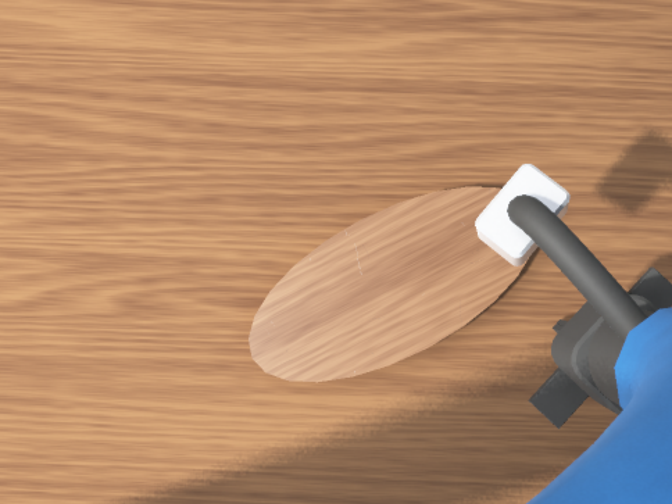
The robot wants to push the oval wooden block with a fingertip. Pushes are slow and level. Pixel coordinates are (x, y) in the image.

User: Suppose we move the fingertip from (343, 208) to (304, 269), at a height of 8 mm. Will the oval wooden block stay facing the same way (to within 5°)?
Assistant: No.
